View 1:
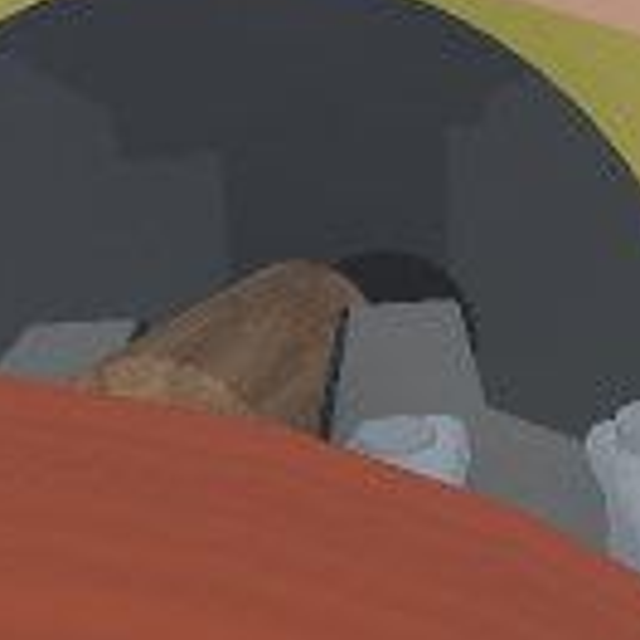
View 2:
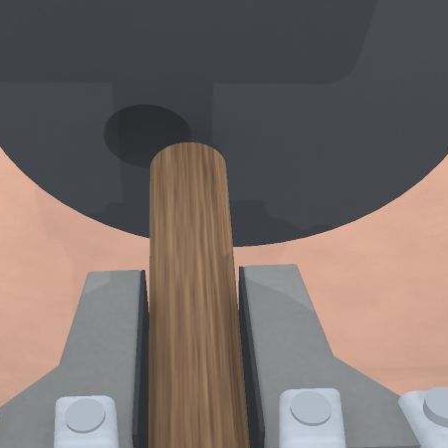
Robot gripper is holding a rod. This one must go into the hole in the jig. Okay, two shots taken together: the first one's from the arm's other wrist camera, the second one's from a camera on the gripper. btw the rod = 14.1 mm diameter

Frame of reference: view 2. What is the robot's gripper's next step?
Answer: Swing the rod's rear end 4° left, pivoting on its leading end. Shift the rod 7.8 mm left. Then push it straight in.
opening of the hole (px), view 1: [386, 341]
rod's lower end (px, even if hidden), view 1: [301, 337]
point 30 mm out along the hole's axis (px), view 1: [387, 377]
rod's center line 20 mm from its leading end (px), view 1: [273, 364]
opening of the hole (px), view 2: [148, 138]
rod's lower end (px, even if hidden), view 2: [187, 161]
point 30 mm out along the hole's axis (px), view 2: [134, 269]
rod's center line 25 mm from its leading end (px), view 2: [192, 272]
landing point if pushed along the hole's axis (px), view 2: [188, 143]
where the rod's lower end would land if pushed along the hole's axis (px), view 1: [303, 332]

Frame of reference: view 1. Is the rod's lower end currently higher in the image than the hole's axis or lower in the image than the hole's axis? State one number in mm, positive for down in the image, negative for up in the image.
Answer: -0.9

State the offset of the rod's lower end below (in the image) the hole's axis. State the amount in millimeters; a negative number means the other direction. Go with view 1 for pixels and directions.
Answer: -0.9
